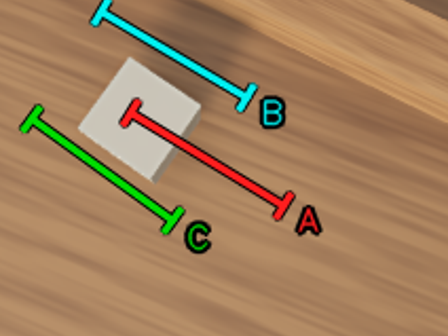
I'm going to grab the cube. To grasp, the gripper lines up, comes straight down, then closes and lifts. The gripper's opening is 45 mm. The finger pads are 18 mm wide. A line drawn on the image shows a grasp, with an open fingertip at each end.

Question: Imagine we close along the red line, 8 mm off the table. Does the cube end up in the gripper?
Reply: No.
